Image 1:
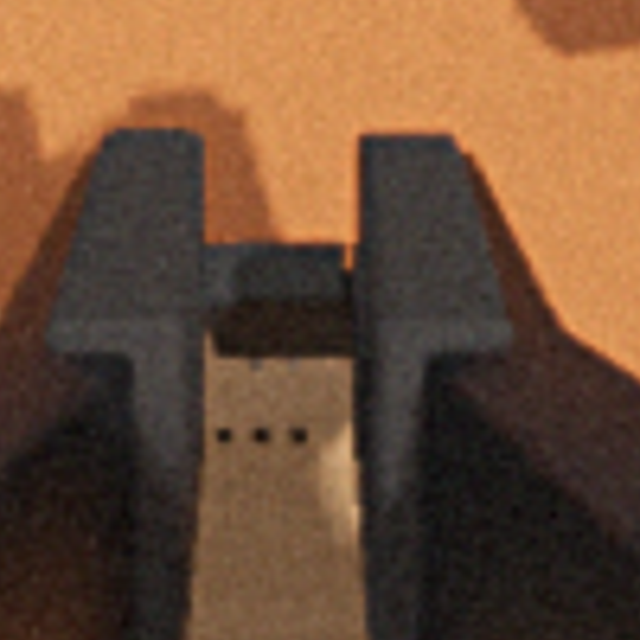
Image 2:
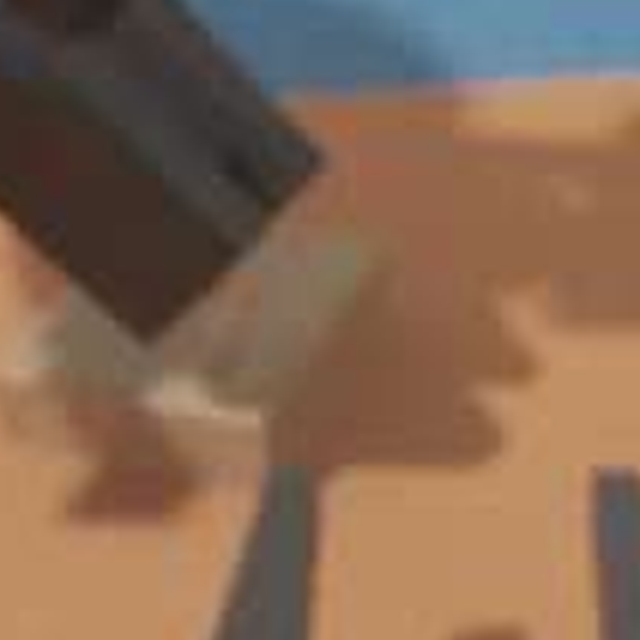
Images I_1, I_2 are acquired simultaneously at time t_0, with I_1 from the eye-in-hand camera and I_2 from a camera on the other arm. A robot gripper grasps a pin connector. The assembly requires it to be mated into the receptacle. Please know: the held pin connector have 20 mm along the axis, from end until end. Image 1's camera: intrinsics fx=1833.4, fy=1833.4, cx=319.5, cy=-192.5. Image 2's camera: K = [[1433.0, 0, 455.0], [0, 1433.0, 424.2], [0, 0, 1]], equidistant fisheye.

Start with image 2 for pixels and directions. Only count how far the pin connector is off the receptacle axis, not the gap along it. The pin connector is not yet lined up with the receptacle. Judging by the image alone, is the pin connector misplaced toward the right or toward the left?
Toward the right

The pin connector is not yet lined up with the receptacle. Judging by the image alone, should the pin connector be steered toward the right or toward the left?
Toward the left

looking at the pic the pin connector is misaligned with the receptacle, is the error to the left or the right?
to the right

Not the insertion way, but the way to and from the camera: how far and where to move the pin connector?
3.0 mm farther from the camera
